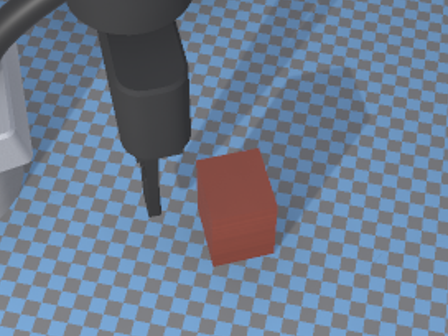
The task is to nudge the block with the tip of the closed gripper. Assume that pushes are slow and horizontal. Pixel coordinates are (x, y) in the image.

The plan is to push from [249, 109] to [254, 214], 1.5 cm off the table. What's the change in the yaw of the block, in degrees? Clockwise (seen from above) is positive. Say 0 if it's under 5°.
48
